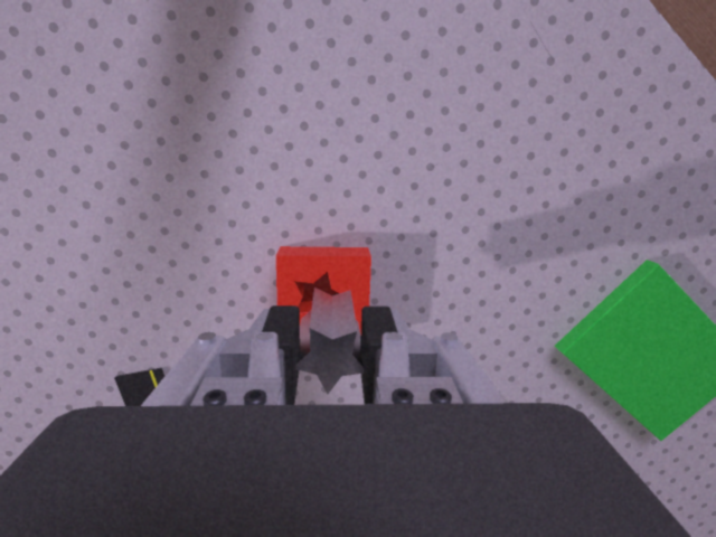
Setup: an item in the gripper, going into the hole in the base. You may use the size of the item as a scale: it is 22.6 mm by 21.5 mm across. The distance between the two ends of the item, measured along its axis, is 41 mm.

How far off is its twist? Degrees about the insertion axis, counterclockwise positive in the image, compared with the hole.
-22
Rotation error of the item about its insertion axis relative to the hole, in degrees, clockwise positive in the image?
+22
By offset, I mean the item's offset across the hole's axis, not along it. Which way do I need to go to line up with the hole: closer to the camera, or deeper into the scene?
Deeper into the scene.
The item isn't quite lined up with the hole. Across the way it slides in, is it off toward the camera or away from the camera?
toward
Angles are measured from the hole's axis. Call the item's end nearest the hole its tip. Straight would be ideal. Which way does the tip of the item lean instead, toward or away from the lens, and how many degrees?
Away from the lens, 3°
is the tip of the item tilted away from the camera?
yes
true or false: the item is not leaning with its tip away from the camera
false
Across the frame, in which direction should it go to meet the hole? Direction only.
left
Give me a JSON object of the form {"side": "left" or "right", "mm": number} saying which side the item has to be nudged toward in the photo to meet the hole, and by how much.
{"side": "left", "mm": 5}
